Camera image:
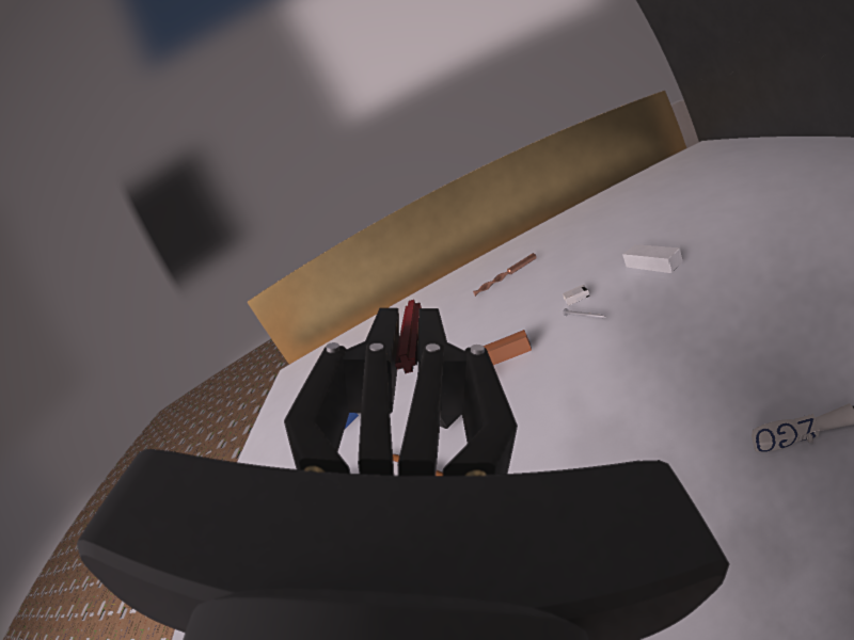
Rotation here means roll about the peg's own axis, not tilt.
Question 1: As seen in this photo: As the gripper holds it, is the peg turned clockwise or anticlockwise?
anticlockwise

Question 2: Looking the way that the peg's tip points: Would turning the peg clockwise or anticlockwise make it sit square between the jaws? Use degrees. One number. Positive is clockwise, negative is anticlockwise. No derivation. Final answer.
17

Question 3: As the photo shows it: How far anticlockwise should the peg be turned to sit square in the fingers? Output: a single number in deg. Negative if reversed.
-17
